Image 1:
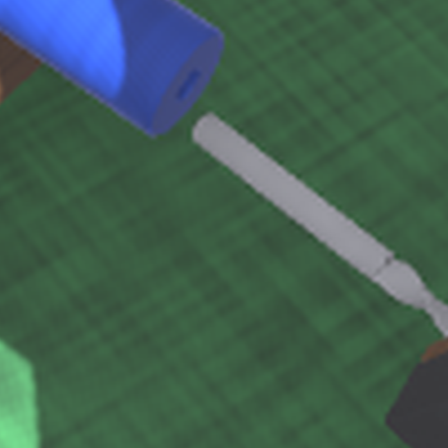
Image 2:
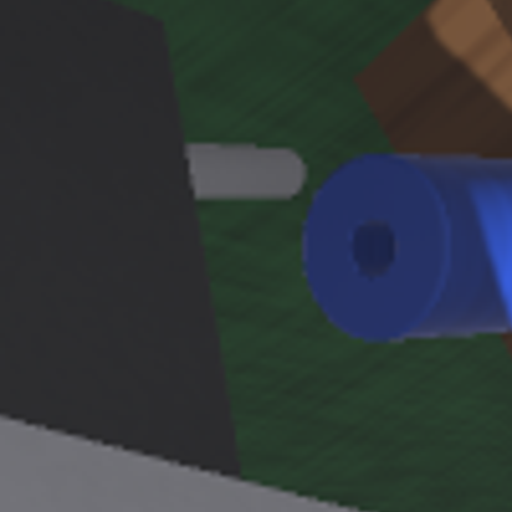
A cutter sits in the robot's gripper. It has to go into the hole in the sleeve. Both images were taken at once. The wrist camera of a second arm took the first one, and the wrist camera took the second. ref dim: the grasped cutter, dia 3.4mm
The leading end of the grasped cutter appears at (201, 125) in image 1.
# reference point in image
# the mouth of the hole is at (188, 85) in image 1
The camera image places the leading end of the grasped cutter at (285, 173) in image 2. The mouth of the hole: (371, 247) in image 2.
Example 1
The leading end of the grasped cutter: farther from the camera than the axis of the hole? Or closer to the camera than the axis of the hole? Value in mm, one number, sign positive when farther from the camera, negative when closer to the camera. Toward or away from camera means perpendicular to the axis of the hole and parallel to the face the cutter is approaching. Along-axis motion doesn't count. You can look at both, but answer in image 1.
7.7
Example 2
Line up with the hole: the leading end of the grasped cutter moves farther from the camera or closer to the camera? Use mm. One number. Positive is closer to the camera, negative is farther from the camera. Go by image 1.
7.7
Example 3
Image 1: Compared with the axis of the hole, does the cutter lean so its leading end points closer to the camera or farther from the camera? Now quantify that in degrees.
farther, 10°
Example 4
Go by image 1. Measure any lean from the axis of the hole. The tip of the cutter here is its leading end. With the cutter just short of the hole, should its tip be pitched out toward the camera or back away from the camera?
Out toward the camera
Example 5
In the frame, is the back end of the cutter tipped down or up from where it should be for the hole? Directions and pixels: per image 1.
down
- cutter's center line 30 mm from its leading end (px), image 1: (419, 295)
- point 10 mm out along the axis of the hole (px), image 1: (268, 139)
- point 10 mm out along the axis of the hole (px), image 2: (278, 248)
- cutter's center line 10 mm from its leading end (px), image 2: (211, 170)
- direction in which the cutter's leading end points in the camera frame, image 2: [0.64, 0.07, 0.76]
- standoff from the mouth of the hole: 1.5 mm
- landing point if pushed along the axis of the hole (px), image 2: (299, 174)
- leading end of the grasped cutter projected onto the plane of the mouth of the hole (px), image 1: (189, 117)
